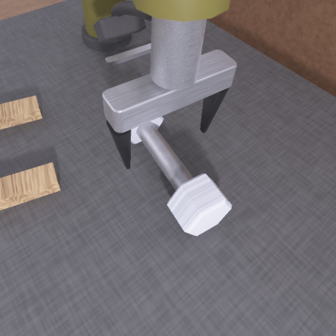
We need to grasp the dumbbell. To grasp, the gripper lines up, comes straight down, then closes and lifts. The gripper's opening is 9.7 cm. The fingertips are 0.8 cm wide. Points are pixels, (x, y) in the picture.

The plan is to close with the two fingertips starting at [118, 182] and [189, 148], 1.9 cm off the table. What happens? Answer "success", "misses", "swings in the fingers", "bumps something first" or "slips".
success
